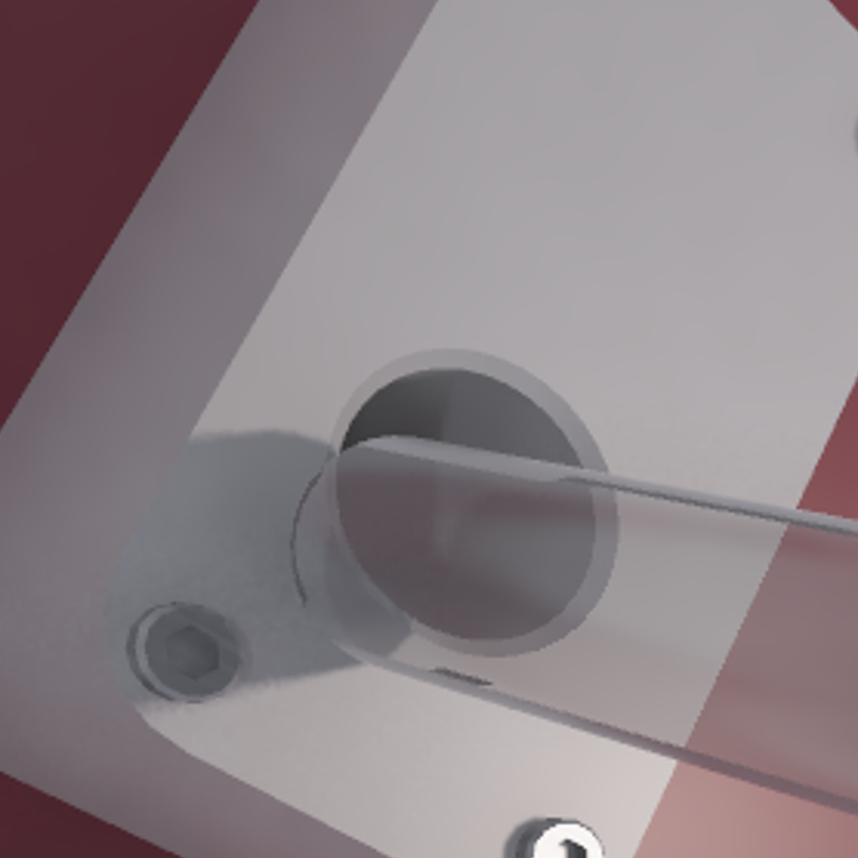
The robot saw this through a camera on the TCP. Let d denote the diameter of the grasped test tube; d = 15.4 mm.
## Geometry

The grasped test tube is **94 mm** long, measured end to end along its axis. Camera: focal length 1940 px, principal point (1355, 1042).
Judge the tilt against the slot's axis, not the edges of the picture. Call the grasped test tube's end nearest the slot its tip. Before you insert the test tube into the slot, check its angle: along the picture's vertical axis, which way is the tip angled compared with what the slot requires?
Up
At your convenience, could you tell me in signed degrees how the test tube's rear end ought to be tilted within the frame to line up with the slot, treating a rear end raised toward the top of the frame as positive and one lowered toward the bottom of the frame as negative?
+11.5°
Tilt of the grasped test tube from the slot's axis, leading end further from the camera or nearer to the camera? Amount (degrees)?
Nearer, 1.4°
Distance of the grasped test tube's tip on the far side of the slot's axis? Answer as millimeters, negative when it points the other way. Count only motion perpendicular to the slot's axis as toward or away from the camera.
-9
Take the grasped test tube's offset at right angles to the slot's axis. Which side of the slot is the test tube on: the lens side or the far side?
the lens side
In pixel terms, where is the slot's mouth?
(480, 505)
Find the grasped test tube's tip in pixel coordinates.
(400, 554)
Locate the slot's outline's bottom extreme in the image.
(517, 637)
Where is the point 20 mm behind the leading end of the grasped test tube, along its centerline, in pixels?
(576, 598)
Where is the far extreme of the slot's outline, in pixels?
(598, 487)
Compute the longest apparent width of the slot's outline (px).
289 px
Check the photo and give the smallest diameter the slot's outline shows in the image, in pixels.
242 px
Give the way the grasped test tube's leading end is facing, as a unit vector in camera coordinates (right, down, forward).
[-0.80, -0.27, 0.53]
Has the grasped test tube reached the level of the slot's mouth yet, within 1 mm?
No
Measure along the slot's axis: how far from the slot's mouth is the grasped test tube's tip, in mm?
5 mm
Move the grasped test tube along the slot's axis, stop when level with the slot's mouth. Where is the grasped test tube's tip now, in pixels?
(366, 559)
